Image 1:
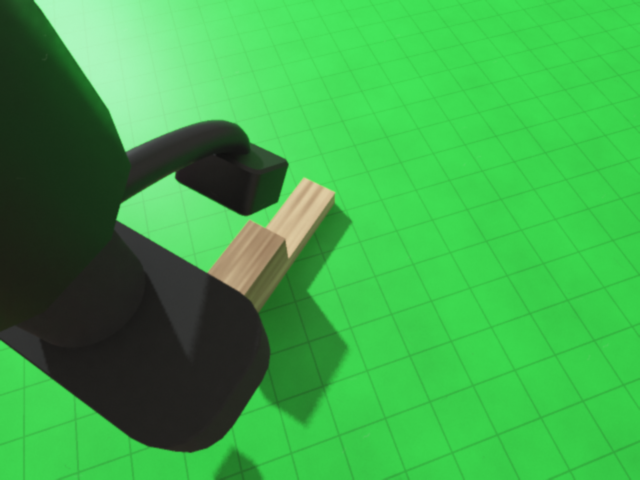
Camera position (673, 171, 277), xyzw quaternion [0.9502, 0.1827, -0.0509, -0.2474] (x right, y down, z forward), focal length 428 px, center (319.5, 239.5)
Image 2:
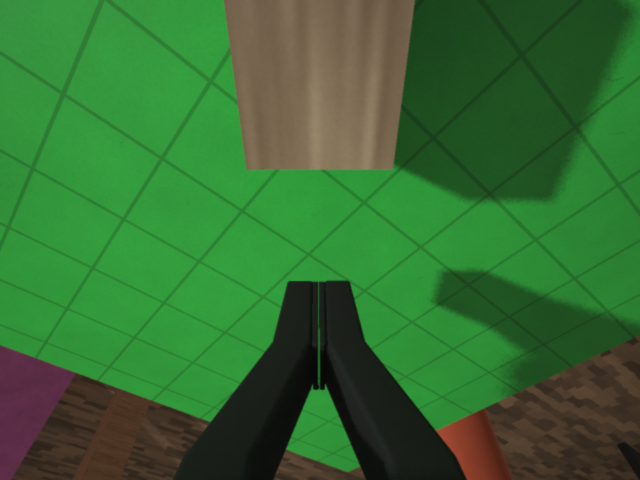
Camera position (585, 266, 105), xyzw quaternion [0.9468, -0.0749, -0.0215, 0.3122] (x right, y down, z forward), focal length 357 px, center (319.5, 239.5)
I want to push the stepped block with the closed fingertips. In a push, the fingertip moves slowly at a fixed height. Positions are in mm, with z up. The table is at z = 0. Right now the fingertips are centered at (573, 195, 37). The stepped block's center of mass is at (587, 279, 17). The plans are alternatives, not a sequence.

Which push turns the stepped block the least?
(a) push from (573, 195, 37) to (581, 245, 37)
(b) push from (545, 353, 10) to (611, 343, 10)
(a)
